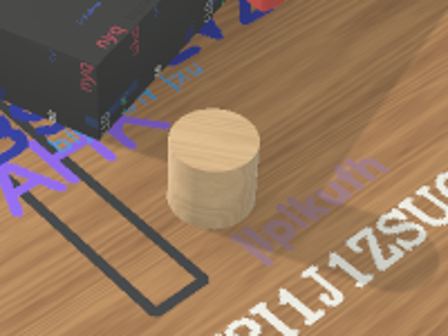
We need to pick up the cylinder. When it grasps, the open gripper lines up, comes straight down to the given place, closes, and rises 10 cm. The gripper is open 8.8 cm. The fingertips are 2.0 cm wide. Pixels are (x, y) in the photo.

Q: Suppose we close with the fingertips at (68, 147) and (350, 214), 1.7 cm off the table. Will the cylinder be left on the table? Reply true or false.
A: false
